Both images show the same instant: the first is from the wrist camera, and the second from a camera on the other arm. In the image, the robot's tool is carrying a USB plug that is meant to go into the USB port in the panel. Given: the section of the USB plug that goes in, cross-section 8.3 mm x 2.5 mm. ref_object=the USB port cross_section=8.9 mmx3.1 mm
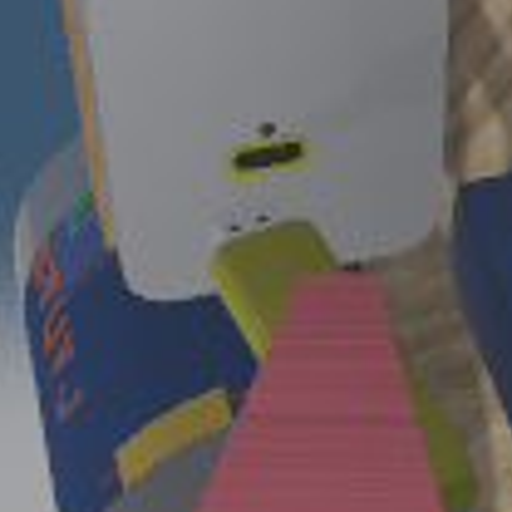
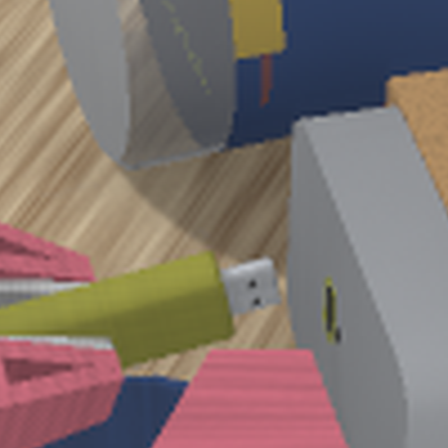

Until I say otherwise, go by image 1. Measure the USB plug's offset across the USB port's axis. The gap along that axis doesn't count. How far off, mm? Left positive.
5.9 mm
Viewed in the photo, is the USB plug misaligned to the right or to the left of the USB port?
Left
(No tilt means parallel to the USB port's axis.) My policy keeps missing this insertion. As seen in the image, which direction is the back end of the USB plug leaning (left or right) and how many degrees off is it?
Right, 9 degrees
